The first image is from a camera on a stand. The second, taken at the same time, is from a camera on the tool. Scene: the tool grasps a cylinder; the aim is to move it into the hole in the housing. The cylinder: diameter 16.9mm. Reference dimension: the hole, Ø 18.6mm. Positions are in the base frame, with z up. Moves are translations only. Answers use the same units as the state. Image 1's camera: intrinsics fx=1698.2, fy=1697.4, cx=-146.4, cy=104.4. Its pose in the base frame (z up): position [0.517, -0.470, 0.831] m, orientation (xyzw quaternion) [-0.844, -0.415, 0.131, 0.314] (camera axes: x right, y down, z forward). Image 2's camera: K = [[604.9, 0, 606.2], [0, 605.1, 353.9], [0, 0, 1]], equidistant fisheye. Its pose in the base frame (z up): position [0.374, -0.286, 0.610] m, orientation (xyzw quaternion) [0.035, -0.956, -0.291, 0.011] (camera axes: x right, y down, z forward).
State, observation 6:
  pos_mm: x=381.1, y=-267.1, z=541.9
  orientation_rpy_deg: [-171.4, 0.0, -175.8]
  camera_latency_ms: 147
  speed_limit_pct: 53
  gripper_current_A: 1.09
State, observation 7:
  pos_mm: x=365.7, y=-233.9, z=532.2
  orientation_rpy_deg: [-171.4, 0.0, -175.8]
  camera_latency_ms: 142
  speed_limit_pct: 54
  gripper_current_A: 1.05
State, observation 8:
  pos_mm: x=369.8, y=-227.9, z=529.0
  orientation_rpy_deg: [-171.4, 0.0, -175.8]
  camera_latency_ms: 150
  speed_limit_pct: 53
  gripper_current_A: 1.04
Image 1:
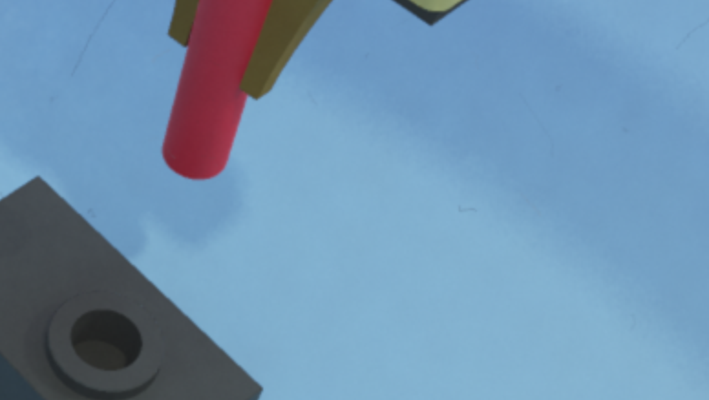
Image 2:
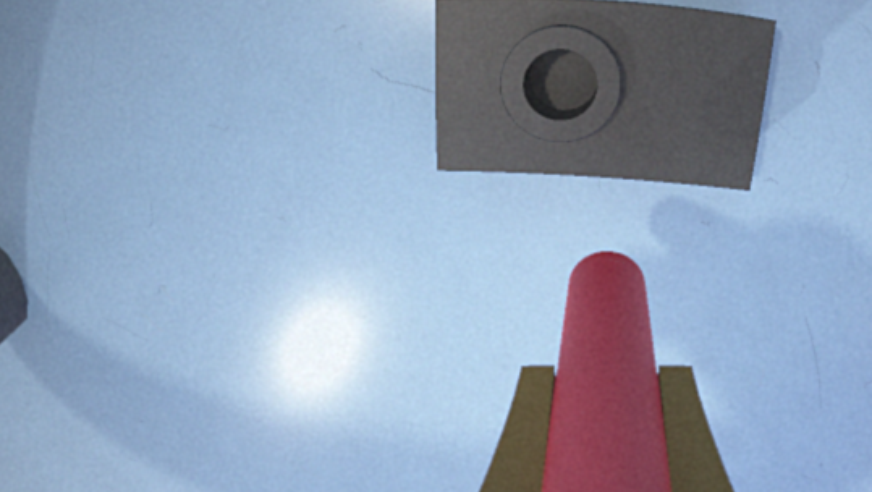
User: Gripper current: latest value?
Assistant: 1.04 A
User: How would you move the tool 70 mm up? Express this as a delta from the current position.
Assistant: x=0.0, y=0.0, z=70.0
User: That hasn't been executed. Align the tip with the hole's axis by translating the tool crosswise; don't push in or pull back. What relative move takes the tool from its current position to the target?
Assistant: x=14.3, y=-37.8, z=0.0
